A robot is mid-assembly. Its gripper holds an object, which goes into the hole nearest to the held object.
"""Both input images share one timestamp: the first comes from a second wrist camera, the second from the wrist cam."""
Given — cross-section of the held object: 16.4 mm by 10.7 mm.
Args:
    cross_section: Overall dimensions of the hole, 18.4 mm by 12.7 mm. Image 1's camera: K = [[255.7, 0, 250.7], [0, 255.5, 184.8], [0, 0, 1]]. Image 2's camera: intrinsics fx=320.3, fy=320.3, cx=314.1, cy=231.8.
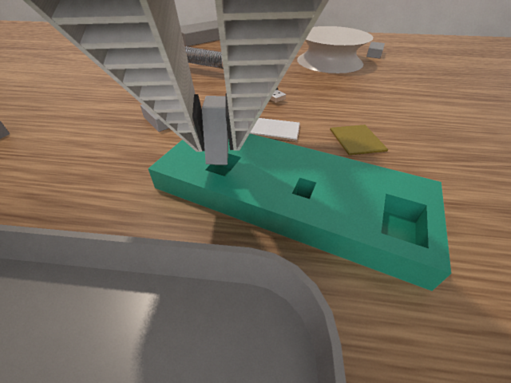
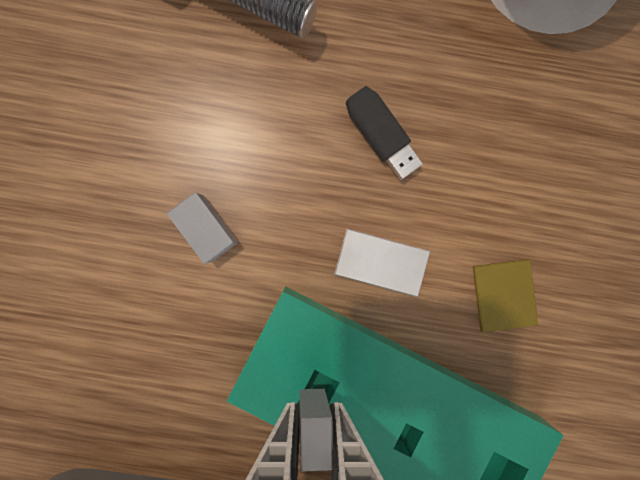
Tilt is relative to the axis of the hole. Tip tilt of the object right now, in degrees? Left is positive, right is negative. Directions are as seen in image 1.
+4°
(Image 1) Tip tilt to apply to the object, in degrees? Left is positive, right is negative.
-4°
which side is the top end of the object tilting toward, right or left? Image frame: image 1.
right
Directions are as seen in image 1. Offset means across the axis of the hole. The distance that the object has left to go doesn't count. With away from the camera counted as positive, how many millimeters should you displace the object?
2.5 mm
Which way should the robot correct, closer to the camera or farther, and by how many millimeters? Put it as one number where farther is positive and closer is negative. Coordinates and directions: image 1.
+2.5 mm
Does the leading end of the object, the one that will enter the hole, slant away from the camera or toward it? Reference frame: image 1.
toward
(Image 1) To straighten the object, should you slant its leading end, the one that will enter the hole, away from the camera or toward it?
away
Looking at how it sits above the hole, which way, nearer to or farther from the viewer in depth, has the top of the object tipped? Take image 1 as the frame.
Away from the viewer
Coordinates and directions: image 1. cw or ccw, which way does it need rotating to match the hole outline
cw
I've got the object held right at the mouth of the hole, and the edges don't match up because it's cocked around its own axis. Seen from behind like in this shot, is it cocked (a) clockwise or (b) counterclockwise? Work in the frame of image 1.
b
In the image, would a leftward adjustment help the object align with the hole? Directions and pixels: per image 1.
No
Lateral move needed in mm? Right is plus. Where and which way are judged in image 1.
2.9 mm
